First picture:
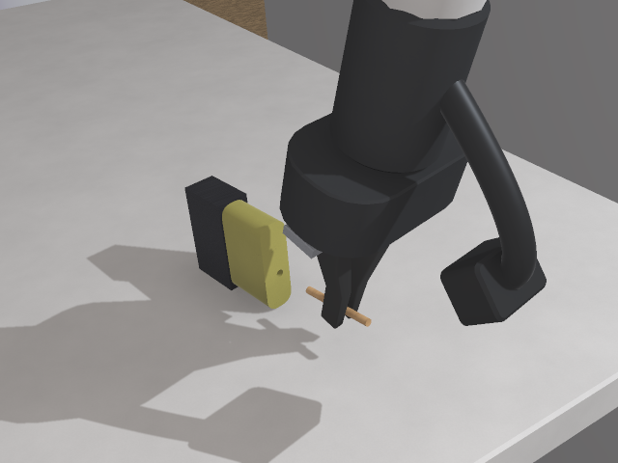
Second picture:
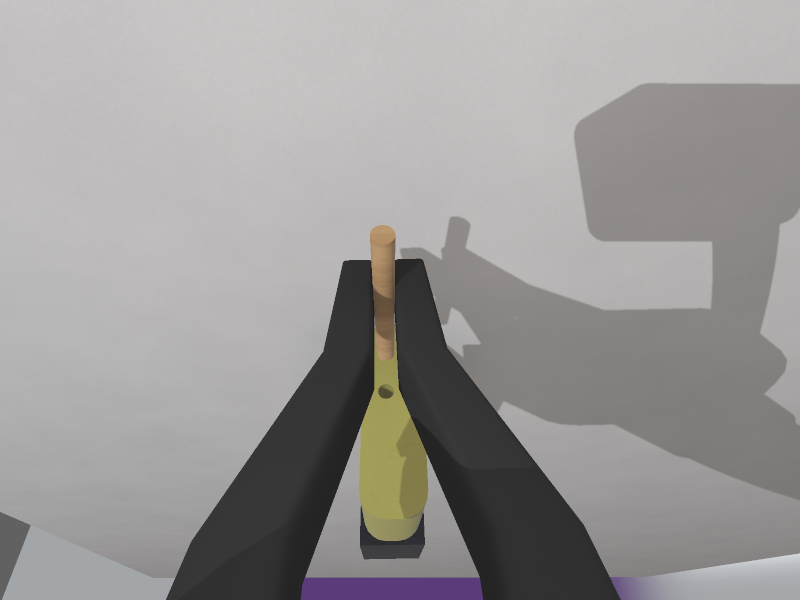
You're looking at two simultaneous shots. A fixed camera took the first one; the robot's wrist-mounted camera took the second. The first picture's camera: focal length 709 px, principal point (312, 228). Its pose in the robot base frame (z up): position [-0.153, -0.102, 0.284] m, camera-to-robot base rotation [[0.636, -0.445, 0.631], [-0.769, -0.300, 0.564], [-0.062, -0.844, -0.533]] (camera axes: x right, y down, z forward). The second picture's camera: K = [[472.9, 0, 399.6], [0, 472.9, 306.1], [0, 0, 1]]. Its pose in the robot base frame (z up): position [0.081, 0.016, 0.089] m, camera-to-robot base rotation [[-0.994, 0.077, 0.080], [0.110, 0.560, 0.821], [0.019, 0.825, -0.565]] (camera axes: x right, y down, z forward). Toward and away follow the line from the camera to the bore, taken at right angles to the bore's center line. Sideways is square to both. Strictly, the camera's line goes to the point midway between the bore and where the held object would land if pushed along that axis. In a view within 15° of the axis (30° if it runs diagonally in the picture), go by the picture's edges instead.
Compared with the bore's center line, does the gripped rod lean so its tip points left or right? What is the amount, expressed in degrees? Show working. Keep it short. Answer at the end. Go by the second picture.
Tip at (385, 353)
30 mm back along its center line: (384, 291)
If it were straight, that would be at (385, 286)
The difference has a component of 1.6 px left
At about 4.57 px/mm, that's 1.6 / 4.57 = 0.4 mm
Its rear end leans asin(0.4 / 30) = 1° that way, so its tip points right
=> 1 degree right
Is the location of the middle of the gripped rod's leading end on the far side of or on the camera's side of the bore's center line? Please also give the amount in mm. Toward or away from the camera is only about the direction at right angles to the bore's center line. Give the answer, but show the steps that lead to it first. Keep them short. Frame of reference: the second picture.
The second picture: tip at (385, 353), bore at (386, 391)
The first picture: tip at (308, 289), bore at (279, 273)
Let g be the gap along the axis, d the offset away from the second picture's camera, and s the offset to the right in the second picture
s ≈ -0.1 mm
In the second picture it looks 10.2 mm out along the axis: 0.41 g + 0.91 d = 10.2
In the first picture it looks 19.9 mm out along the axis: 0.76 g + 0.5 d - 0.42 s = 19.9
Solving: g = 26.7 mm, d = -0.8 mm
=> 0.8 mm to the camera's side
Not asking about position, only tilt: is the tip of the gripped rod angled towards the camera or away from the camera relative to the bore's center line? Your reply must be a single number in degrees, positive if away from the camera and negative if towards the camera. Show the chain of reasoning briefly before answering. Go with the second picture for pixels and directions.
If it were straight, the gripped rod would be seen about 29° from end-on
It's seen about 26° from end-on
Its rear end leans 29 - 26 = 3° towards the camera, so its tip points away from the camera
=> 3
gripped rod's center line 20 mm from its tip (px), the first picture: (332, 302)
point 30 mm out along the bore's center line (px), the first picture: (312, 293)
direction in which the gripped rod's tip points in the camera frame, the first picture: [-0.68, -0.32, 0.66]
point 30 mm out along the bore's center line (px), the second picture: (386, 344)
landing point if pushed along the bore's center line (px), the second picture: (385, 393)
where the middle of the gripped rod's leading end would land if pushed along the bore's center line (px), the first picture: (279, 272)
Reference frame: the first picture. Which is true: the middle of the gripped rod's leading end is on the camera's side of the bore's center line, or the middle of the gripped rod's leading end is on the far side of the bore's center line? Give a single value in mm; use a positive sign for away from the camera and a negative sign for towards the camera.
-0.5
